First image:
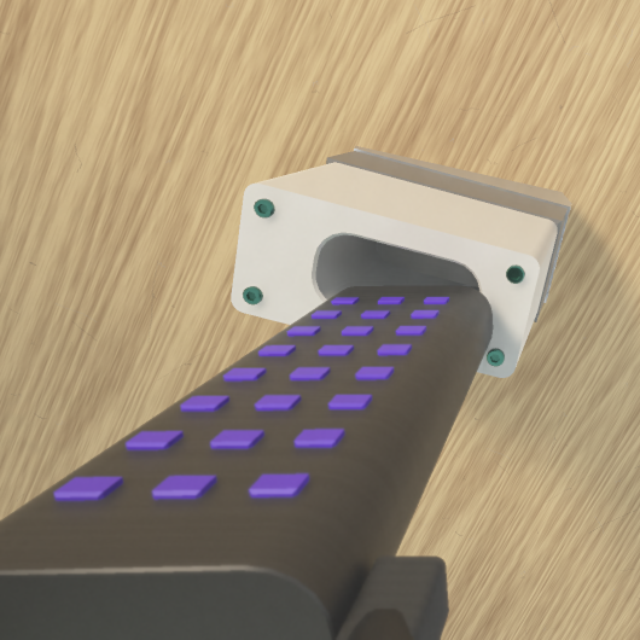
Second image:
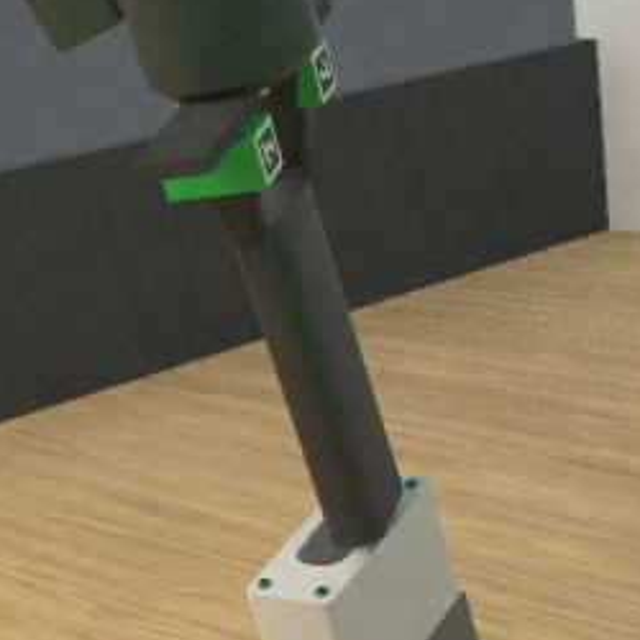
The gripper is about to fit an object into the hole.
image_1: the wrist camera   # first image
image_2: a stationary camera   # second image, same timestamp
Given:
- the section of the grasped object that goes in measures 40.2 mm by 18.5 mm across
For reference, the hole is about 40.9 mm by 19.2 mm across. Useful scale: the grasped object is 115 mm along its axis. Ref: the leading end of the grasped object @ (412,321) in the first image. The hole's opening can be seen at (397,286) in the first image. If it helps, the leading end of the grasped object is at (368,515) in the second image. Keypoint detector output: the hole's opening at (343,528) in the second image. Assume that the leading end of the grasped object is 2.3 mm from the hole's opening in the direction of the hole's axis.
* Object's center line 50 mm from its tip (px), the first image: (346,395)
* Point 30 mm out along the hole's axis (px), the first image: (352,324)
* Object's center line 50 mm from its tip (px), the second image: (326,386)
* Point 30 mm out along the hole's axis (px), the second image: (321,454)
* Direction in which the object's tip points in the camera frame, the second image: [0.30, 0.87, 0.40]
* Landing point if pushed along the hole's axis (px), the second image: (370,520)
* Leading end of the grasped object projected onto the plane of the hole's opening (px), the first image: (414,318)
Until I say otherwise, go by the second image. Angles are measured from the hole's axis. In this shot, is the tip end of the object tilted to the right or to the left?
It's tilted to the right.
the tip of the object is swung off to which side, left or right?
right
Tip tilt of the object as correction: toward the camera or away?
As correction, the tip should be tilted 4° away from the camera.
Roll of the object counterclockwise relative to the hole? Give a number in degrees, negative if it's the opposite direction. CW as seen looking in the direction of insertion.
15
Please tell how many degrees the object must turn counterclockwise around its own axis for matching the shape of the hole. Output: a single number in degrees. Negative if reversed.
-15
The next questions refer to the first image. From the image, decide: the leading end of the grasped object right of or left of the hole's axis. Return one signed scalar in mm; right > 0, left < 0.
4
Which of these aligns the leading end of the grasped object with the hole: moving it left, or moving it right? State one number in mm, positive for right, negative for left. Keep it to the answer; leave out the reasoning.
-4
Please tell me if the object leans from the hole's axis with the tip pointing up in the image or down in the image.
Down
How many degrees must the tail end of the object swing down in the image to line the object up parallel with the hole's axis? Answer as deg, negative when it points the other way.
3
